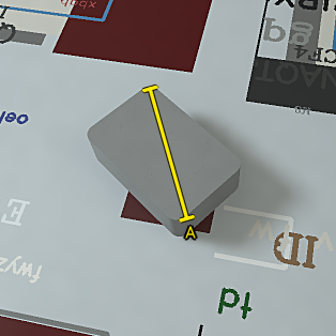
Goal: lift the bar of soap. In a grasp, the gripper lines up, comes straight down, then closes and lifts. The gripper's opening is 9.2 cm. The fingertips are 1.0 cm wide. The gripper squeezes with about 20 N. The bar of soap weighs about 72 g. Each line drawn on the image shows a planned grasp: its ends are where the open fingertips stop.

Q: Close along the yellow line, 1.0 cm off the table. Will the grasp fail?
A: Yes.
